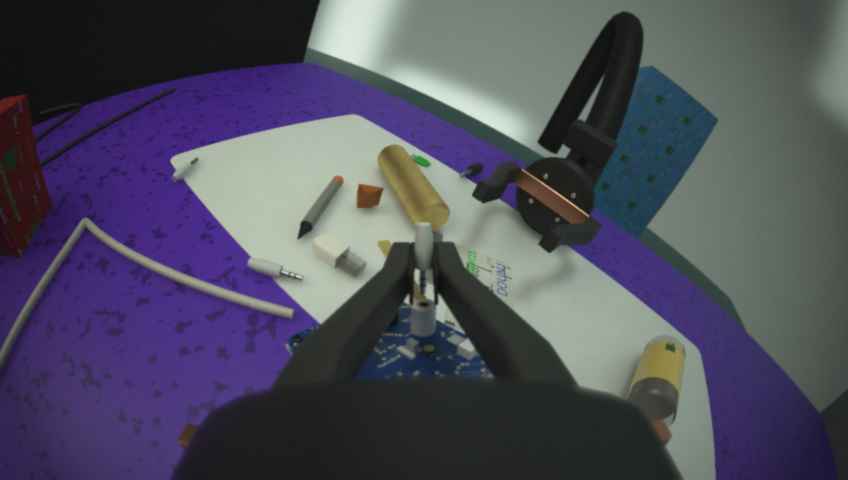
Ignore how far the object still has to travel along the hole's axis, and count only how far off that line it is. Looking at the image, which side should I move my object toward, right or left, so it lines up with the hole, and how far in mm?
Right, 0.9 mm

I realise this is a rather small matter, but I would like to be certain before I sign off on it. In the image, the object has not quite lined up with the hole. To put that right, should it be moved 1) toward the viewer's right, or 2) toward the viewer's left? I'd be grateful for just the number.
1

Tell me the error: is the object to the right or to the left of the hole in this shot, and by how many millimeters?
To the left, 0.9 millimeters
